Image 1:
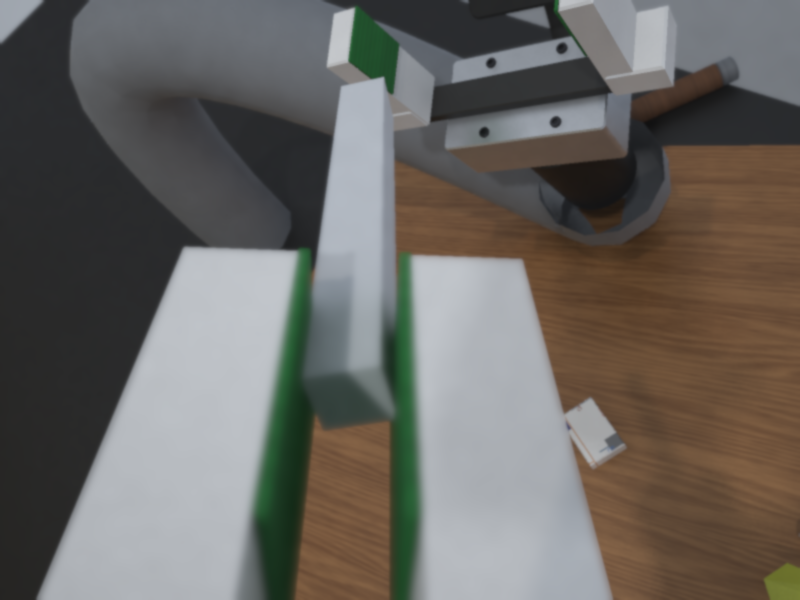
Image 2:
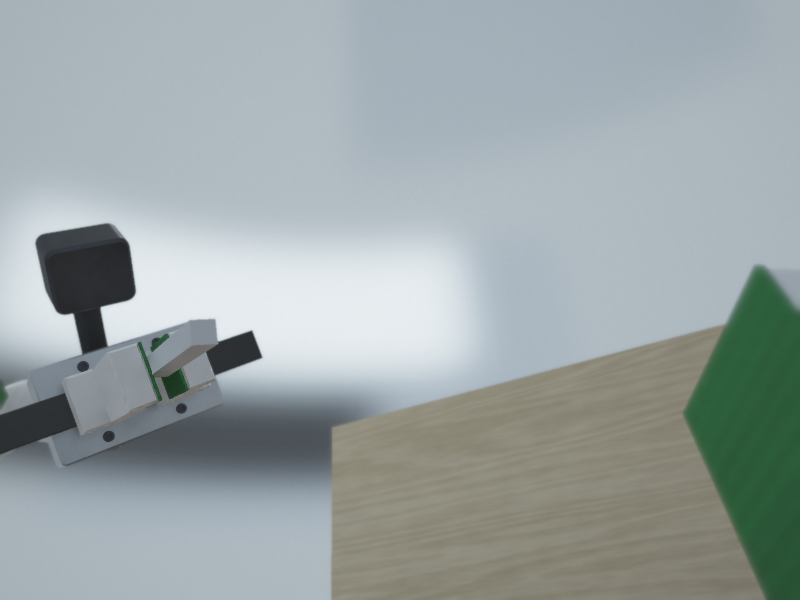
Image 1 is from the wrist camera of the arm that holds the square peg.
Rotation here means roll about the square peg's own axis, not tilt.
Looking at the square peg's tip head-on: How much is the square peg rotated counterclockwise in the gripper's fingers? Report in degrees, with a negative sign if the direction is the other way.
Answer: -15
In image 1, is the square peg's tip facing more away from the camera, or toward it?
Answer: Away
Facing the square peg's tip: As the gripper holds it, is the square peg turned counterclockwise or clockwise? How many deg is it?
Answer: 15 degrees clockwise
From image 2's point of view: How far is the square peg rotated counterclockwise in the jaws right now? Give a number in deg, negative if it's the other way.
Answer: -15
